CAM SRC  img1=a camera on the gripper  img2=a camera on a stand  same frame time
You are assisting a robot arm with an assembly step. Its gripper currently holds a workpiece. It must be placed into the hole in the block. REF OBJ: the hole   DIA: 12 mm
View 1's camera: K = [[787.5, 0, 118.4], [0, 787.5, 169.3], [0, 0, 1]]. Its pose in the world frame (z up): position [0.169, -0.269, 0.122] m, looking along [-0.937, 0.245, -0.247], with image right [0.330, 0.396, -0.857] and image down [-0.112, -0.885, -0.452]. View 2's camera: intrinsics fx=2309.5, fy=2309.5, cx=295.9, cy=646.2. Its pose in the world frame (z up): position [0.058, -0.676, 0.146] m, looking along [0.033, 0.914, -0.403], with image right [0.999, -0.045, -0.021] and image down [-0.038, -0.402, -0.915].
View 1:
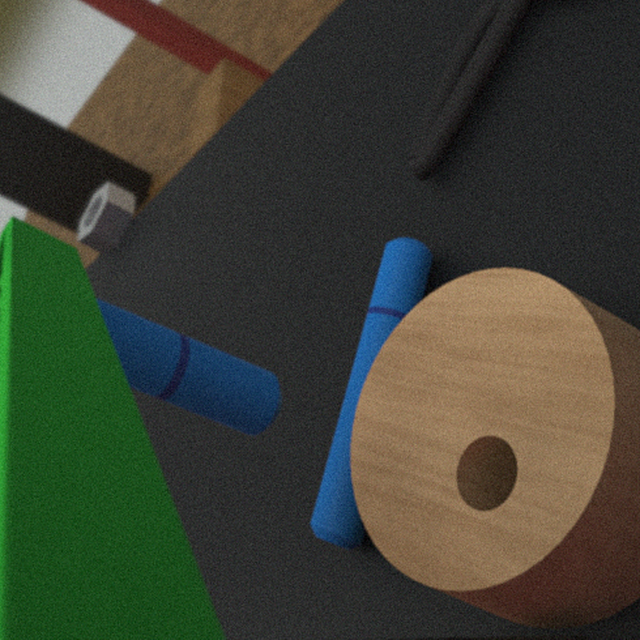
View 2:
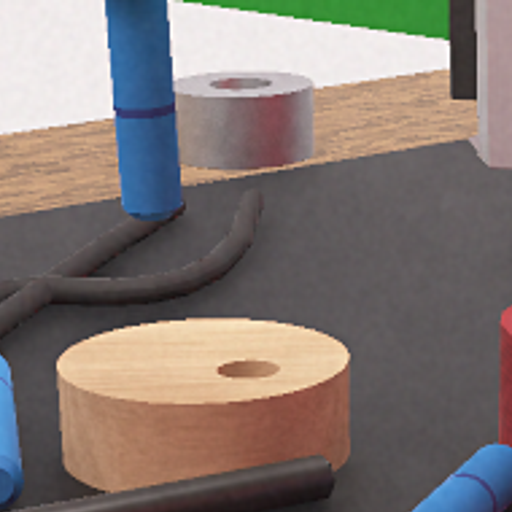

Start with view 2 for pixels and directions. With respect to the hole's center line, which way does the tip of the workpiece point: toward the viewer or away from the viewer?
away
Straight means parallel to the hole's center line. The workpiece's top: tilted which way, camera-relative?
Toward the camera.
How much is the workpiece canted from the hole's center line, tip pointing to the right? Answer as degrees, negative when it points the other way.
2
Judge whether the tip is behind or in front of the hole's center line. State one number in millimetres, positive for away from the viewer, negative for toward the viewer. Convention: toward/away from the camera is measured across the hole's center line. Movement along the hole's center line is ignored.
-4.0
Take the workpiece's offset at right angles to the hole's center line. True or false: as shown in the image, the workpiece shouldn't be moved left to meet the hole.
True
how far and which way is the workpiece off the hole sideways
16.4 mm left
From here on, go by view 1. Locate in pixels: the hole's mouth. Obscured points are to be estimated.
(485, 472)
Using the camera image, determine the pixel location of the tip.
(269, 407)
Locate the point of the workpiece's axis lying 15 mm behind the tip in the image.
(192, 375)
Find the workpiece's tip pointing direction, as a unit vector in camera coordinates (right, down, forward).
[0.88, 0.41, 0.23]
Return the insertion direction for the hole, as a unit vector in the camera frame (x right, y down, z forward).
[0.86, 0.45, 0.25]
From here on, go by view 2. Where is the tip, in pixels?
(153, 215)
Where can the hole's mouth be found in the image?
(248, 369)
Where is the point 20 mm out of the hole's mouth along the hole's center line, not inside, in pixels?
(245, 265)
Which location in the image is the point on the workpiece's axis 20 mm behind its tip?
(144, 104)
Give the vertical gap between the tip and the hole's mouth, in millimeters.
30.7
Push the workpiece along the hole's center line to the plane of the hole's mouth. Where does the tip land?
(160, 378)
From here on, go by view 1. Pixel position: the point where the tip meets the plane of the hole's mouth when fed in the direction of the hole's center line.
(408, 472)
